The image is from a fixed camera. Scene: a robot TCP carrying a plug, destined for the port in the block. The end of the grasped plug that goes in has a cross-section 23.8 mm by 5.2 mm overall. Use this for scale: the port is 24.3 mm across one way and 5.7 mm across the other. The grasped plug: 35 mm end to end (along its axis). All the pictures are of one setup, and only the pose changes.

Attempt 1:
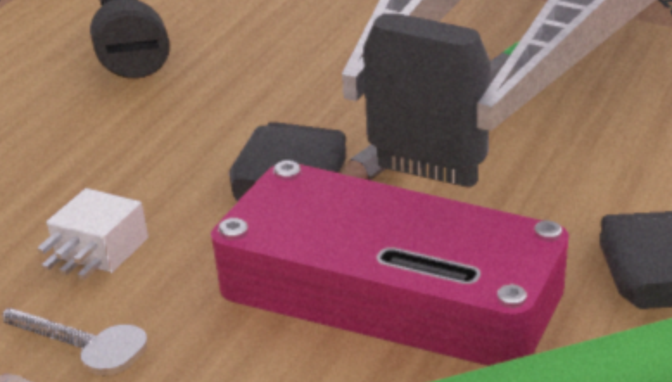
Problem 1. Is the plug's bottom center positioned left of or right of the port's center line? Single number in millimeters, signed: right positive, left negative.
0.0
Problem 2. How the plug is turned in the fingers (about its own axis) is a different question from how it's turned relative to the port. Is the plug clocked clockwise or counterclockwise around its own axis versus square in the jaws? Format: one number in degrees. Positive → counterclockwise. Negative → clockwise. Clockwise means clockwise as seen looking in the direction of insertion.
0
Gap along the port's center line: 26.1 mm

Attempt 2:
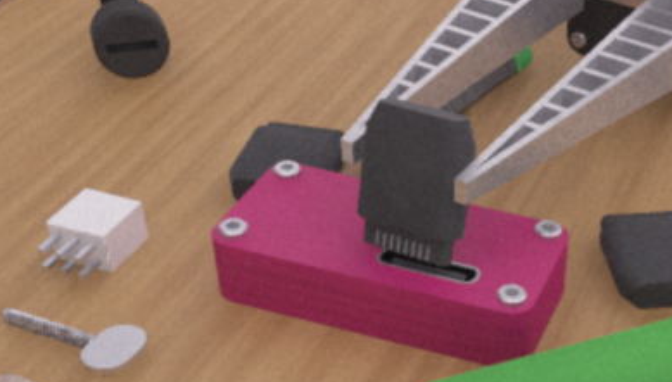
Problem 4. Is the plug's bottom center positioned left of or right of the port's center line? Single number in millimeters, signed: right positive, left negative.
-5.2
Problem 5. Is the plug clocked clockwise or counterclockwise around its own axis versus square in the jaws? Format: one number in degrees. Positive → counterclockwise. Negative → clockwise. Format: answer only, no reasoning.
-1
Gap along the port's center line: 2.2 mm

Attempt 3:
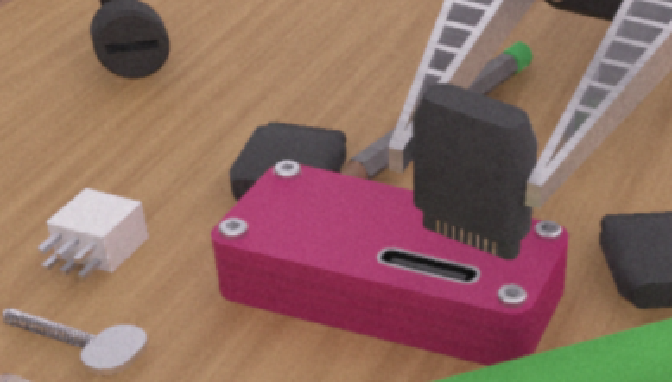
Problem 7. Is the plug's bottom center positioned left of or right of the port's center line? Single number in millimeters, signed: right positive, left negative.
9.9
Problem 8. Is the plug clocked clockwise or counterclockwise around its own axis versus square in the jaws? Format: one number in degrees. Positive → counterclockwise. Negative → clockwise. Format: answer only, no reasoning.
-9
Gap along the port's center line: 17.6 mm

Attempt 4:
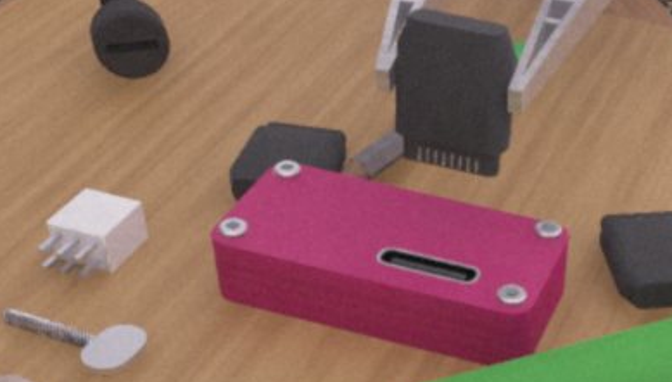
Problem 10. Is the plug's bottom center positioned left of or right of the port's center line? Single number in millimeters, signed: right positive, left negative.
5.4
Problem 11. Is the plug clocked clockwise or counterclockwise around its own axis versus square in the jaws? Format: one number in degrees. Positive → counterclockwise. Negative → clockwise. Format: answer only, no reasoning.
-5
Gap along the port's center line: 20.1 mm

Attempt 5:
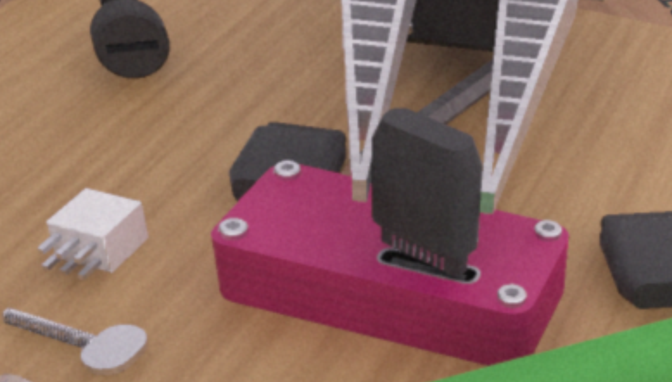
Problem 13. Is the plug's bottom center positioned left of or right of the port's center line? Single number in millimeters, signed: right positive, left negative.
-1.2
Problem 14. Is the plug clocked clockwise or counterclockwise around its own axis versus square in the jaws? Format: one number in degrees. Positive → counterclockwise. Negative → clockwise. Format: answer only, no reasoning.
-30
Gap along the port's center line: 1.5 mm

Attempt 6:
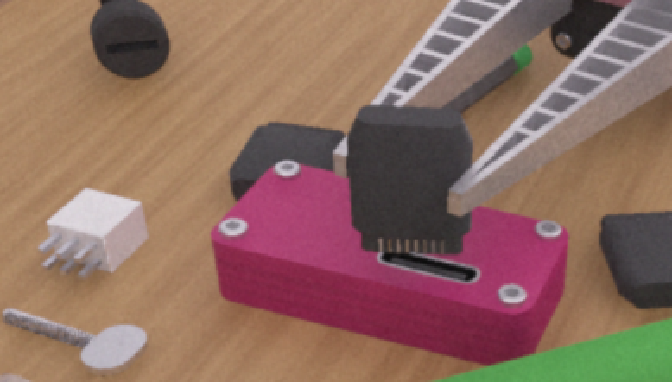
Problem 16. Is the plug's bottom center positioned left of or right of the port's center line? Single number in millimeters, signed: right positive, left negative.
-3.8
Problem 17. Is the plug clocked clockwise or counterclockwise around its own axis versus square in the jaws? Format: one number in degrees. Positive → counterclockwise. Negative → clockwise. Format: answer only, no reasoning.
27
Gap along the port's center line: 7.2 mm

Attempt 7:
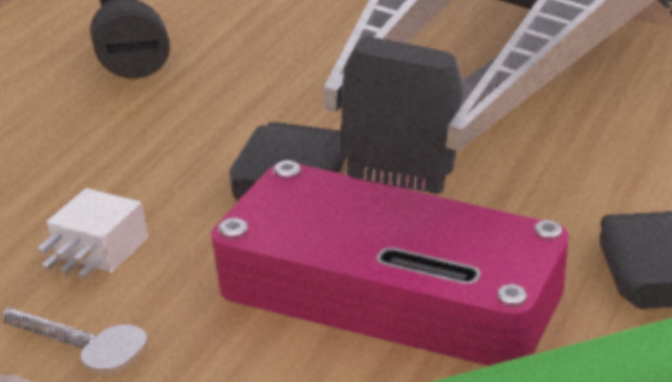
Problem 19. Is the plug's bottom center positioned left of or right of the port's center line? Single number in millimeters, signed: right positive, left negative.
-7.5
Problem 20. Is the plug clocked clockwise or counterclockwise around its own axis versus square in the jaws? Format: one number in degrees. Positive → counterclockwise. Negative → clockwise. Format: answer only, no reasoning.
12
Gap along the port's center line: 12.6 mm

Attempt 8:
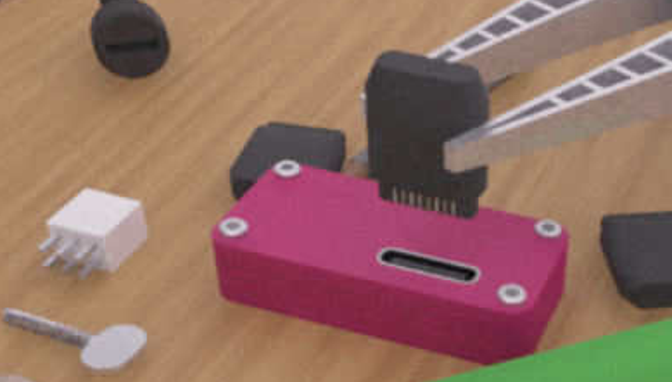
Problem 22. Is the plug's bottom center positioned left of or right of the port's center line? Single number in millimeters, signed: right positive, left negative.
0.1
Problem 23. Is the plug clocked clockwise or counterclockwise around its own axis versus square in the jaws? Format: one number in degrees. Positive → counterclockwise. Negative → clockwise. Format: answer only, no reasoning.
29
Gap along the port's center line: 17.7 mm
